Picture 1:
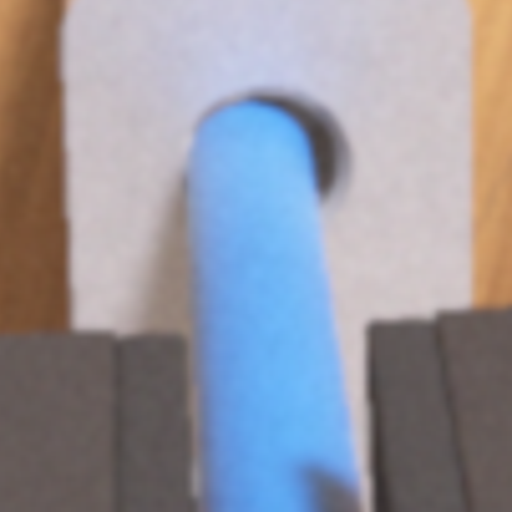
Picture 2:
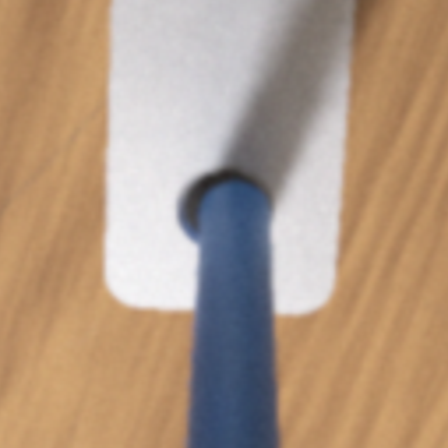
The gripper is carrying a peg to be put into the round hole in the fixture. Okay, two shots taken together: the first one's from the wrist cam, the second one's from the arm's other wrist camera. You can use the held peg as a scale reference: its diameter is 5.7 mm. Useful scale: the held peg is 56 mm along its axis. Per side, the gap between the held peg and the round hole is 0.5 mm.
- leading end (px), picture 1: (248, 164)
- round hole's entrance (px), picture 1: (267, 168)
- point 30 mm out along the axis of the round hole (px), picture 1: (292, 397)
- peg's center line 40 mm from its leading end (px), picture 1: (279, 493)
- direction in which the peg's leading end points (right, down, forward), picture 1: [-0.01, -0.35, 0.94]
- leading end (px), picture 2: (235, 214)
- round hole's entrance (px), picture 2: (224, 209)
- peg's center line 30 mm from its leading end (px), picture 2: (233, 413)
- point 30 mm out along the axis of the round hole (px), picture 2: (219, 408)
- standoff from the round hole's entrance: 0.2 mm
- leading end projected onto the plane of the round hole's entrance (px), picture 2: (235, 213)
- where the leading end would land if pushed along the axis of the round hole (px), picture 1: (248, 163)
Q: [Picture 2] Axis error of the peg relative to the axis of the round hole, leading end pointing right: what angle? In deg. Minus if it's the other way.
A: 0
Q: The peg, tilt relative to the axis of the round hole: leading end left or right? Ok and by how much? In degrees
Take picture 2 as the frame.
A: 0 degrees
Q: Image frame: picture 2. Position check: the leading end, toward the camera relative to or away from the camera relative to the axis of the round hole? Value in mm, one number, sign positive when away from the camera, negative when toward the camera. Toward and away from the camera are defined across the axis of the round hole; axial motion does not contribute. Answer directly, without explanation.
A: 0.3
